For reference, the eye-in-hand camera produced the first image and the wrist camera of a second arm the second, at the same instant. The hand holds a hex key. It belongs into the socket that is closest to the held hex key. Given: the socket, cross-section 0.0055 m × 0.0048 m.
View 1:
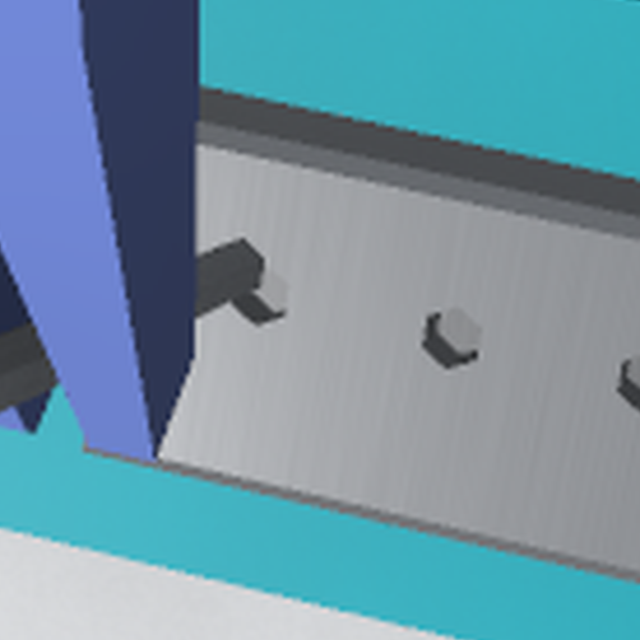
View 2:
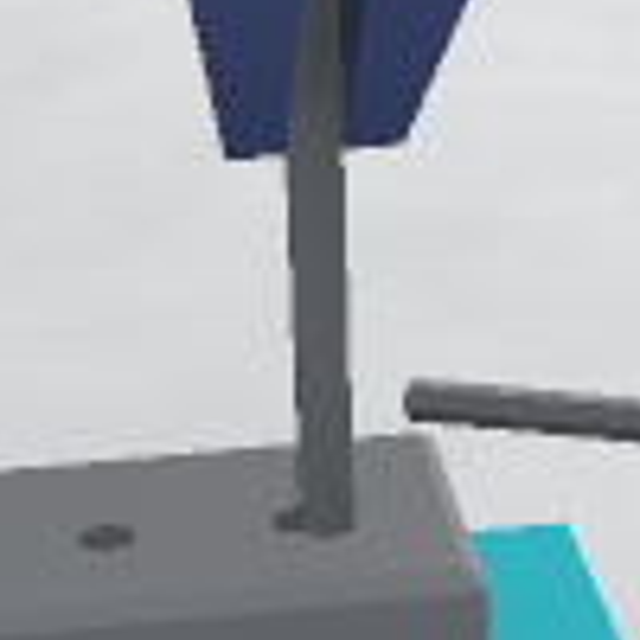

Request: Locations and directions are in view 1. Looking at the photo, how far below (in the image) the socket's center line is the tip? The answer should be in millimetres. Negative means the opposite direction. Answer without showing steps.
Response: -2
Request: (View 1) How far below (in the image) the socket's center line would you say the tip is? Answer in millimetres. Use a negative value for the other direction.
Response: -2
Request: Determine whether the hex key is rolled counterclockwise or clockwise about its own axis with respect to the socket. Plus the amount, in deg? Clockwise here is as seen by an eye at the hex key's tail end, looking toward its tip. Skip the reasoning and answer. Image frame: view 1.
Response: 0°
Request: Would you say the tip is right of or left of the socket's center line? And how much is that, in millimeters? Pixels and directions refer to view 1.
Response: Left, 2 mm
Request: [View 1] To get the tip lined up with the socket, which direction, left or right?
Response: Right
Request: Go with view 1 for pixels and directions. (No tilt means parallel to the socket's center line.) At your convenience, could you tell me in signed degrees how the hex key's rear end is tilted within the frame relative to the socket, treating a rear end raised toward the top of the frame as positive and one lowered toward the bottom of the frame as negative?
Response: +3°
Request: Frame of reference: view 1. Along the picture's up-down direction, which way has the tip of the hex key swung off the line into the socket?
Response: Downward
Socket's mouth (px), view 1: (260, 295)
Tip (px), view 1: (239, 267)
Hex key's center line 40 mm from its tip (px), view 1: (69, 341)
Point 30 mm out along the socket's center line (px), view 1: (144, 373)
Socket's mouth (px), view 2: (301, 520)
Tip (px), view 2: (327, 525)
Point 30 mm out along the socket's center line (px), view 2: (281, 186)
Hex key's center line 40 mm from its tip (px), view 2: (311, 73)
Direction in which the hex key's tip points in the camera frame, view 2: [0.05, 0.86, 0.50]
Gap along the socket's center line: 0 mm
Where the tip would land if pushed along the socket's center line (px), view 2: (327, 528)
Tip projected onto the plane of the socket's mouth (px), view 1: (240, 266)
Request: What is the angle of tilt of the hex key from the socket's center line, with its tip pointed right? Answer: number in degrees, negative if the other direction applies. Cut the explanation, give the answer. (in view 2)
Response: -1
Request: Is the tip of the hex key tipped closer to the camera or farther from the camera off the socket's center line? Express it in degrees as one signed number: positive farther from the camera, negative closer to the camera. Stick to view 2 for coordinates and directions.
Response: 3
